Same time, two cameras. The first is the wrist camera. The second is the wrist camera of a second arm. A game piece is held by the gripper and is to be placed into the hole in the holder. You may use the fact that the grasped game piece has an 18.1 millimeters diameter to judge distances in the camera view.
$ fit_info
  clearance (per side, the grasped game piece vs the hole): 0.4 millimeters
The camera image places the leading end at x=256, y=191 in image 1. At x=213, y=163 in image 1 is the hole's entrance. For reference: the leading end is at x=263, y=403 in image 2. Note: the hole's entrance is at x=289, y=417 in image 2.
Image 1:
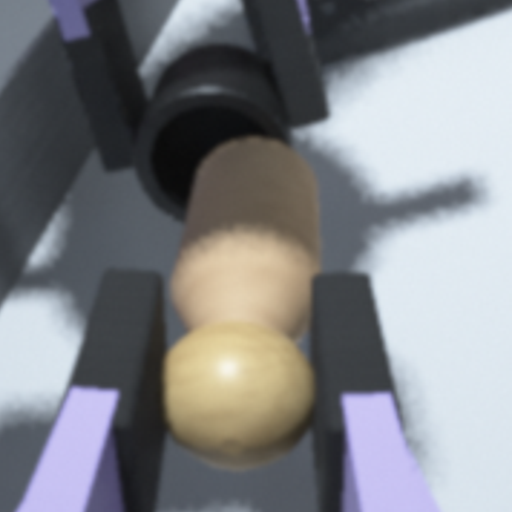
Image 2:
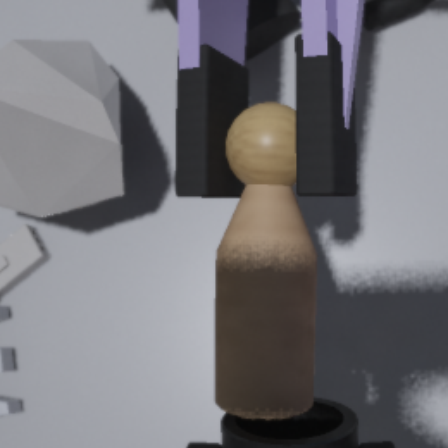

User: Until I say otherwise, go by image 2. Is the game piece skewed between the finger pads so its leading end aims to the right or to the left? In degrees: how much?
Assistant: left, 2°
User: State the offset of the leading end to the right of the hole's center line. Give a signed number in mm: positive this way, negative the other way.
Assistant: -4
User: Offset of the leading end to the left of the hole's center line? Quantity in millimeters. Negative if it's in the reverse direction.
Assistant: 4
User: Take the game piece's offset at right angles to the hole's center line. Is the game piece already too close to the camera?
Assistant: No
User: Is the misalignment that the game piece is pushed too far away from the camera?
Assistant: Yes
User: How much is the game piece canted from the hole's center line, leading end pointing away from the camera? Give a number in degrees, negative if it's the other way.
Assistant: -1
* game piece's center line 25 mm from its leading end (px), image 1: x=247, y=281
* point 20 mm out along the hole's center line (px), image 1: x=204, y=226
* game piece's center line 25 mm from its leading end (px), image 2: x=266, y=271
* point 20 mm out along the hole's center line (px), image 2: x=286, y=307
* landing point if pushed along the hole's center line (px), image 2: x=263, y=405
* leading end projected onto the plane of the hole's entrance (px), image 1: x=256, y=189
